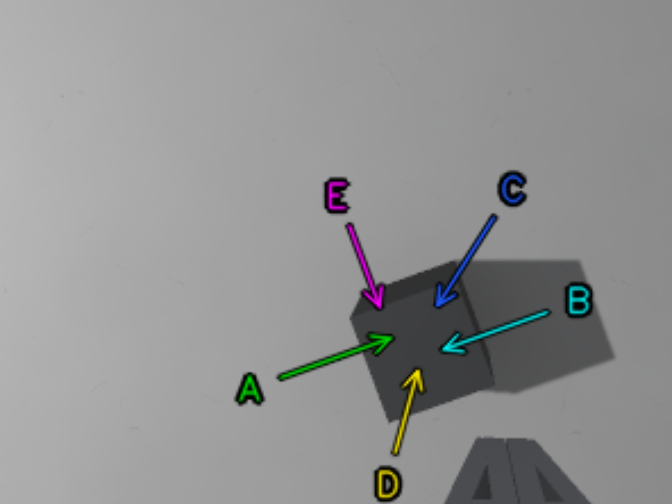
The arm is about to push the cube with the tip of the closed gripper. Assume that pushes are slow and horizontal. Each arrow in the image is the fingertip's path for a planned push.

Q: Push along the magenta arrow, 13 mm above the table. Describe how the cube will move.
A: It slides, and turns counterclockwise by about 10° (seen from above).
